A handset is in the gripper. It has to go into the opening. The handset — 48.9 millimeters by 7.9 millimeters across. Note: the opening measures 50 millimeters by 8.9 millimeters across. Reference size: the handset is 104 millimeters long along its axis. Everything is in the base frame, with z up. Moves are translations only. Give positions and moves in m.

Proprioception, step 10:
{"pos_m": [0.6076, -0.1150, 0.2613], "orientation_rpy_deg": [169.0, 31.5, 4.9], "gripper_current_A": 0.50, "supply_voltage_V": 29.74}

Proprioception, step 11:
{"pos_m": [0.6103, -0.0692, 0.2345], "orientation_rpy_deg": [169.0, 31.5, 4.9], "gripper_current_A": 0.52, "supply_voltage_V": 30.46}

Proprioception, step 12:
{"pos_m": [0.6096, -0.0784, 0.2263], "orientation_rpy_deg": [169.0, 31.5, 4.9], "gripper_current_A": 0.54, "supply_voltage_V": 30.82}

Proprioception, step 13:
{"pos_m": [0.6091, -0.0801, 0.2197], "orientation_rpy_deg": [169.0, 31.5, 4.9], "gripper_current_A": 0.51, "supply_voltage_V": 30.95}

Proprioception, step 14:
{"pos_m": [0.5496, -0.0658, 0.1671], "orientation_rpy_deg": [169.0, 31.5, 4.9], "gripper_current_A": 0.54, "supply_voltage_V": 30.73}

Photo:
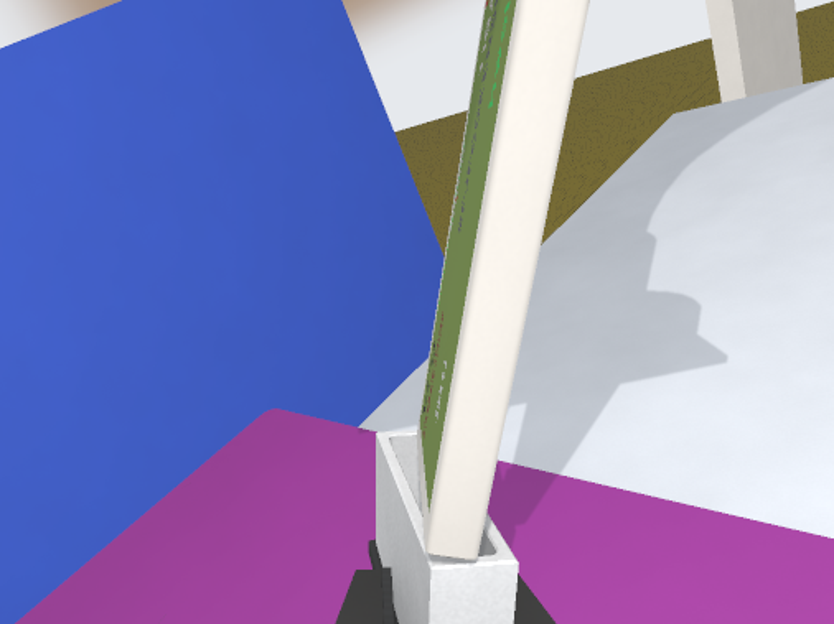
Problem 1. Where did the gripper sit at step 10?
[0.6076, -0.1150, 0.2613]
